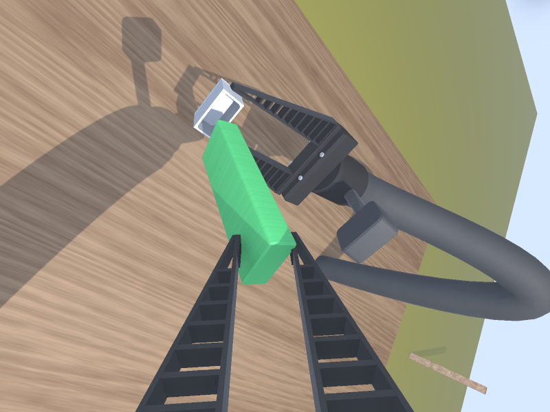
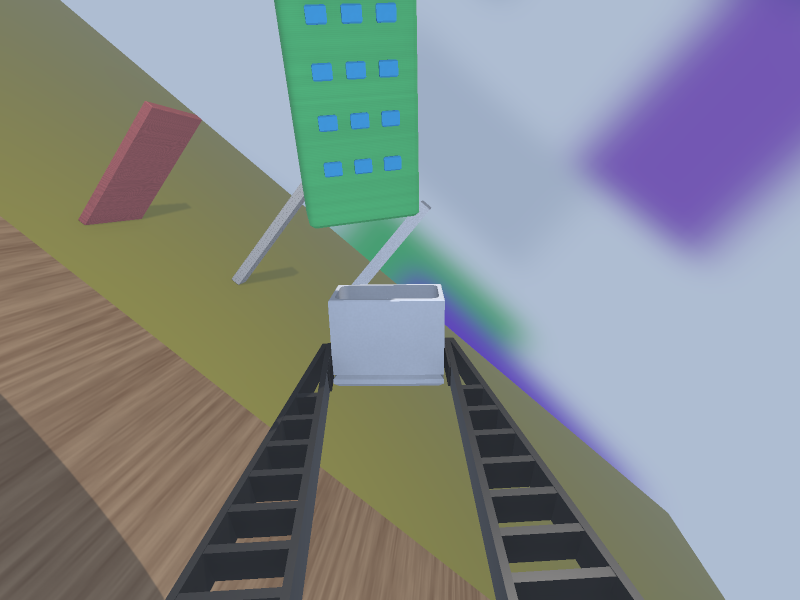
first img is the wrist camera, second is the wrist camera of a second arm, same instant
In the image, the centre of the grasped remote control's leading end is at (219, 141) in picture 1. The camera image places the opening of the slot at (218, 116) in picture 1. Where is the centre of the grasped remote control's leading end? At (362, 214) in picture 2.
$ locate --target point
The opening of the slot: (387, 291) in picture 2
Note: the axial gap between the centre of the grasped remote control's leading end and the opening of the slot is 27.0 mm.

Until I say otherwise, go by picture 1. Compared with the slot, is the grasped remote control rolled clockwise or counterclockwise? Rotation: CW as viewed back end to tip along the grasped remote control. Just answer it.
counterclockwise
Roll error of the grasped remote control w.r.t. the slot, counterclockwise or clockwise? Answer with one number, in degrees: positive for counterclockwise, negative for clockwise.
17
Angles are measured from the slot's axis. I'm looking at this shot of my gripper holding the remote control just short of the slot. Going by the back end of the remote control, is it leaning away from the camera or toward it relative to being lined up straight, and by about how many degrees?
Away from the camera, 10°
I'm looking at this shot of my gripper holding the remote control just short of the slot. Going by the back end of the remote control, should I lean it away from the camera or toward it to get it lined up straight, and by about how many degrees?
Toward the camera, 10°
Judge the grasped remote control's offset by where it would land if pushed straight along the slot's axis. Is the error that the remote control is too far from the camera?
Yes
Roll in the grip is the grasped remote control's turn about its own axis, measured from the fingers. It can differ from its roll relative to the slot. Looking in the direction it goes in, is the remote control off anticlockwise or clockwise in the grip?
clockwise
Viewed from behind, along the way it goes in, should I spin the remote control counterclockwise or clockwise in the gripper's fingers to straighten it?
counterclockwise
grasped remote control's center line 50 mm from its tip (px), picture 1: (237, 188)
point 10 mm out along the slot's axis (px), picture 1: (219, 121)
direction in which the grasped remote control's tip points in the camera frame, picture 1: [-0.35, -0.70, 0.62]
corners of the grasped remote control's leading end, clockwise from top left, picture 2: (309, 213), (405, 202), (417, 215), (313, 228)
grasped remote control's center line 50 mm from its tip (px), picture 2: (347, 29)
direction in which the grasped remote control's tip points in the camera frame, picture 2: [0.04, 0.86, 0.52]
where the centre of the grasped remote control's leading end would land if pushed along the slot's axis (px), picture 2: (366, 295)
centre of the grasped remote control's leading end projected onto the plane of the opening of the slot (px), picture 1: (217, 126)
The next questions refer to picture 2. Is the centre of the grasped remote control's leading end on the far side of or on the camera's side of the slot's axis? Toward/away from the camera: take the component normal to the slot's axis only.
camera's side
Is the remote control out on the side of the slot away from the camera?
No
